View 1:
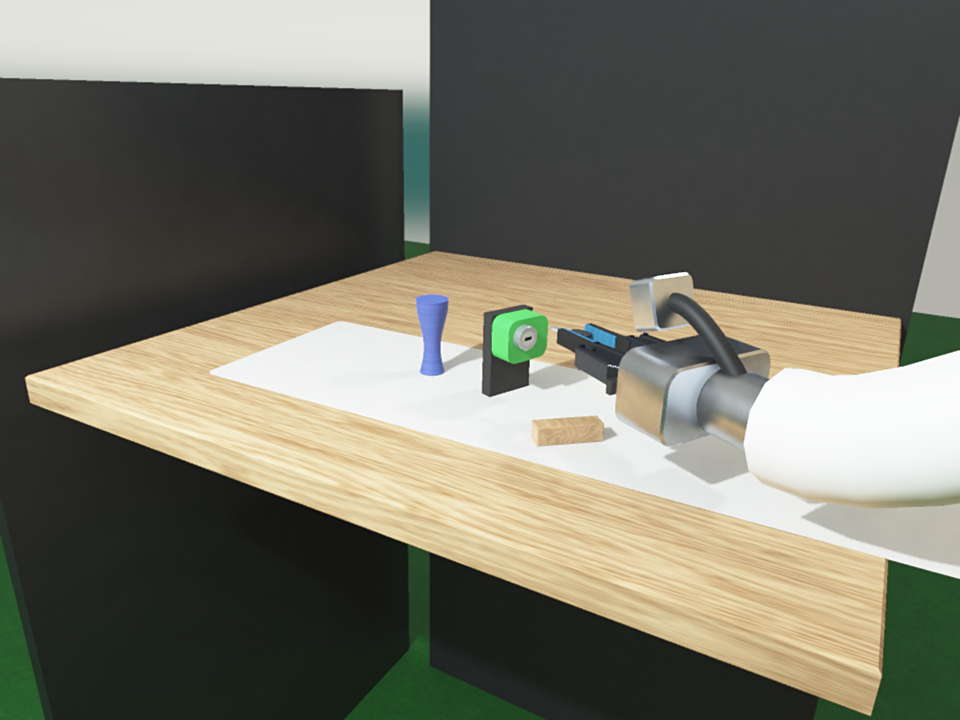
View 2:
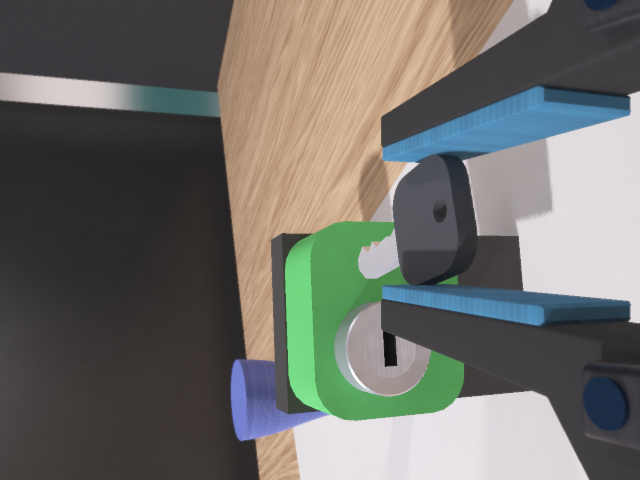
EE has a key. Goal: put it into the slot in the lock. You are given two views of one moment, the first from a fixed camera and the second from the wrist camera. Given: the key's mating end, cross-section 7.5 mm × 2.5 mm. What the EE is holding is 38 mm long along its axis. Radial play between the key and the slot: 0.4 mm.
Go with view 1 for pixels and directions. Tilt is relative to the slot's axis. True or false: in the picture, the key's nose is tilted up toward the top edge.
False
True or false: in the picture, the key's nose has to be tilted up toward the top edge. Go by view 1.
True
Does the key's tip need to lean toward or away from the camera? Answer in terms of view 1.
It needs to lean away from the camera.
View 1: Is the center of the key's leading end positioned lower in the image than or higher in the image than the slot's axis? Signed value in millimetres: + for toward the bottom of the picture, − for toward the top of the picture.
-16.6
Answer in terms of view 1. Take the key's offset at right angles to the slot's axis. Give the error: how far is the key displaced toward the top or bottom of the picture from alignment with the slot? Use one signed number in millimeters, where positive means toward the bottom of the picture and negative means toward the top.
-16.6 mm
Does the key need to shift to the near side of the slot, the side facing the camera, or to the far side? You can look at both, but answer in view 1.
near
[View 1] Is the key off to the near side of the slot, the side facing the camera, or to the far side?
far
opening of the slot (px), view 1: (528,338)
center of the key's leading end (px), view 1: (551,327)
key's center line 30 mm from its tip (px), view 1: (579,335)
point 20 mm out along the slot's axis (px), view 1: (543,344)
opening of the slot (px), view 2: (390,348)
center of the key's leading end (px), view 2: (363,264)
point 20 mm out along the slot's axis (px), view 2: (435,350)
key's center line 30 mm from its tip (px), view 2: (435,219)
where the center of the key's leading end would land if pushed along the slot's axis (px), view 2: (346,269)
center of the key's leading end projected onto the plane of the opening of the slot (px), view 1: (544,324)
